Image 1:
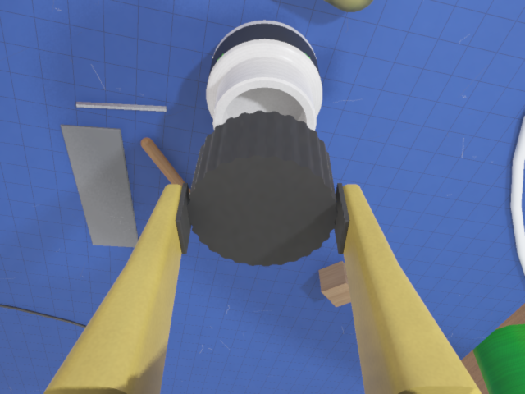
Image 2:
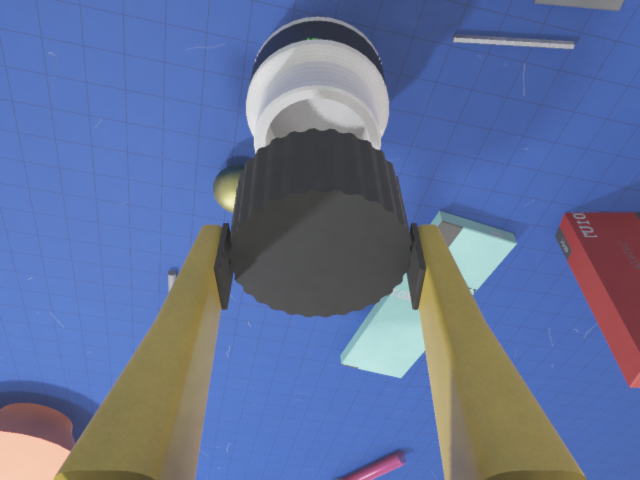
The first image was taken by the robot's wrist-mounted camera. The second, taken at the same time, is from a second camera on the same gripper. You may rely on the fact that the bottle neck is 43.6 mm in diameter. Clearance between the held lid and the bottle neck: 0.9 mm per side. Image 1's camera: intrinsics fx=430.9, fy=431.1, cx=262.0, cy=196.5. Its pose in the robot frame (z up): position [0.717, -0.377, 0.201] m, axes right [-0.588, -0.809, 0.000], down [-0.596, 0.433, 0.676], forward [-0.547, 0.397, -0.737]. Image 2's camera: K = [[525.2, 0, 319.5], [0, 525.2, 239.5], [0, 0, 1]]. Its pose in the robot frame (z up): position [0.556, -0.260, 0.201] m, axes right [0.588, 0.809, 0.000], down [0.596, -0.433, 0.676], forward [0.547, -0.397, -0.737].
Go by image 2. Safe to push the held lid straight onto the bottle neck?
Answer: Yes. It's lined up and straight, so push it straight on.
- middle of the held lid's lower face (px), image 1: [263, 169]
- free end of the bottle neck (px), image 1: [264, 125]
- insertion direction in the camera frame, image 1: [0.00, -0.68, 0.74]
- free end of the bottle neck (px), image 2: [317, 146]
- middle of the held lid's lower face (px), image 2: [318, 198]
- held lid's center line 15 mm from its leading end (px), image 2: [319, 232]
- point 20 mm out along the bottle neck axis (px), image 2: [317, 180]
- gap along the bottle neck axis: 28.9 mm
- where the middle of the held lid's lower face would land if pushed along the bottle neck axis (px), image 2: [318, 145]
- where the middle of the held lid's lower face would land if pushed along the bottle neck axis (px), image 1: [263, 125]

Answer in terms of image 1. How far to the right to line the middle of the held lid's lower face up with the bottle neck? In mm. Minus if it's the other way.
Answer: +0.4

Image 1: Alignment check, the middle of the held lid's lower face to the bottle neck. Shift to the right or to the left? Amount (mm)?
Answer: right, 0.4 mm
